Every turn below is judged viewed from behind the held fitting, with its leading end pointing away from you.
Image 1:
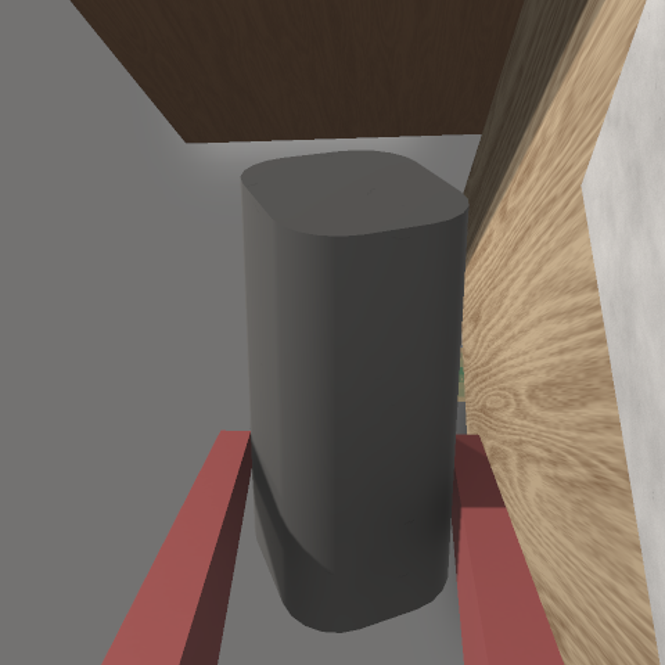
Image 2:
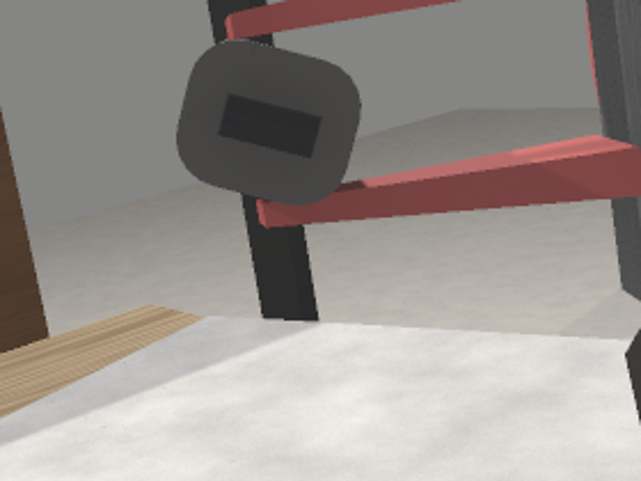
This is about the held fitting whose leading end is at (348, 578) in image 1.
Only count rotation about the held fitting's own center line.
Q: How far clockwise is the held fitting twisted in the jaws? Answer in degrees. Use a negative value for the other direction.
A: -24

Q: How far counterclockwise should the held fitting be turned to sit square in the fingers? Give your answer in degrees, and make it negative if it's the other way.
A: -24

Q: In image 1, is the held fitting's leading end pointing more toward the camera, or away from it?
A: Away
